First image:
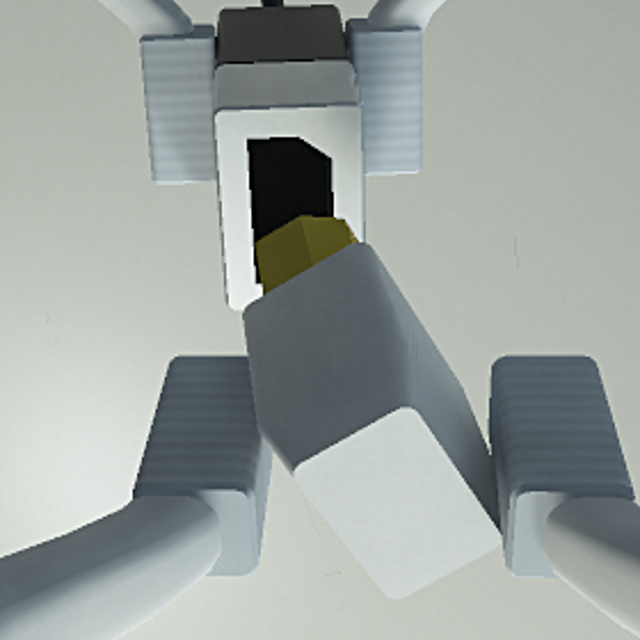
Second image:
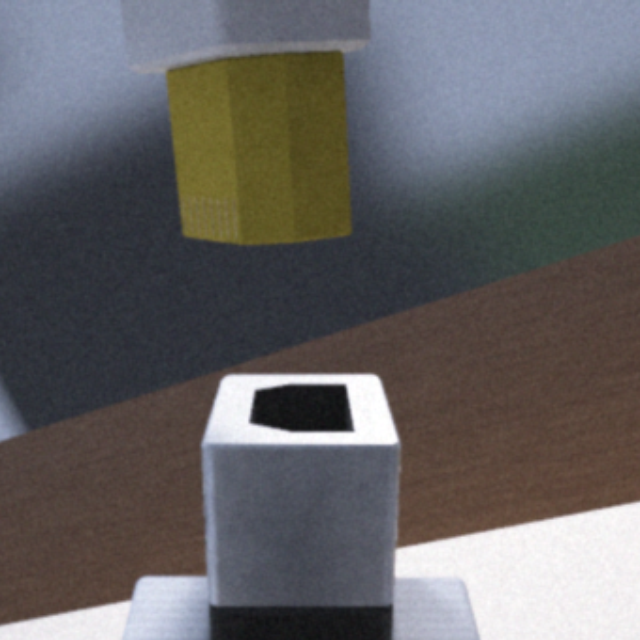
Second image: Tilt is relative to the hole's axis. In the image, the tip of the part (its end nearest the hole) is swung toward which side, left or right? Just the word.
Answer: right
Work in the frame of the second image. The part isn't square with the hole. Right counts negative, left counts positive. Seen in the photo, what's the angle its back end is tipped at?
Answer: 3.9°
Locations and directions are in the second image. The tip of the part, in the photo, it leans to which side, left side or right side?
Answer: right
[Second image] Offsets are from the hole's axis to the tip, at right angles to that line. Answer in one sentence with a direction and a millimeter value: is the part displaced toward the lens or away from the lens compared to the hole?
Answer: It is displaced 1.7 mm away from the lens.
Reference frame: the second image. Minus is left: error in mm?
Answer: -4.4 mm
